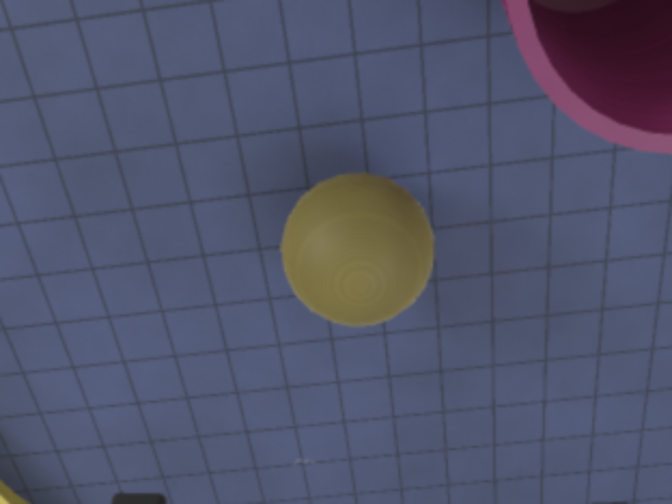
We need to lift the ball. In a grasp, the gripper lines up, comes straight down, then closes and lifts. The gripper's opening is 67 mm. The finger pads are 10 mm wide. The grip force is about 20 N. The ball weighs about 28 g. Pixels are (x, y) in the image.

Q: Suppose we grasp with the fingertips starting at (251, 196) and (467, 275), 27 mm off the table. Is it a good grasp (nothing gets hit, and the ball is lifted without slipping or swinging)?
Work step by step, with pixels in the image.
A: Way in: clear.
The fingers overlap it by 18 mm from their tips.
Width at the pads: 42 mm
Once gripped, the pads press on it about 15° from head-on.
Weight: about 28 g
Center of mass: (357, 250), 6 mm horizontally from the middle of where it's gripped
The pads can hold that.
Answer: Yes
